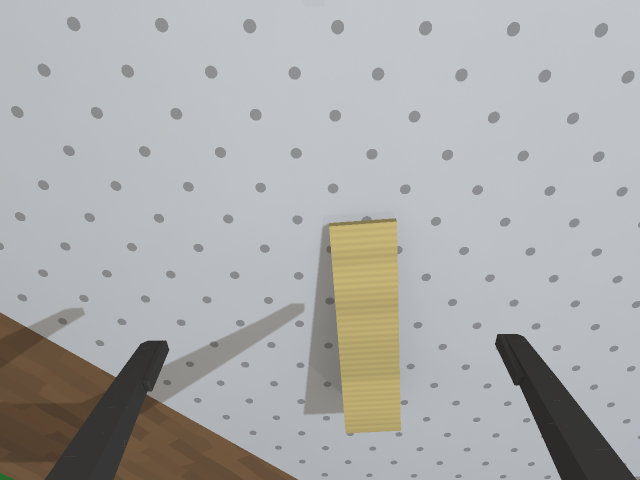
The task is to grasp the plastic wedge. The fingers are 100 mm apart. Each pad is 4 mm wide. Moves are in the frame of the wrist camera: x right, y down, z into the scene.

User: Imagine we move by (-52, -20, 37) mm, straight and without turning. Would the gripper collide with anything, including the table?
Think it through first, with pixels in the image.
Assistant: Path of the gripper's tip: (330, 341) to (196, 267)
Height above the table: 69 mm to 27 mm
Nothing is in the way.
Answer: No

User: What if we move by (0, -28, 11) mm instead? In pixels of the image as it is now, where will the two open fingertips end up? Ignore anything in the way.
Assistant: (180, 253) and (481, 246)

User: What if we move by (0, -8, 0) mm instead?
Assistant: (168, 319) and (495, 313)

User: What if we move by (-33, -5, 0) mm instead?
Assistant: (61, 326) and (387, 320)

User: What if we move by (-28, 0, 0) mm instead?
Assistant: (78, 344) and (404, 338)

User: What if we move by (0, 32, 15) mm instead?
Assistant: (183, 426) and (477, 422)

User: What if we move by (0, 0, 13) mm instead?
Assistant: (181, 335) and (478, 329)
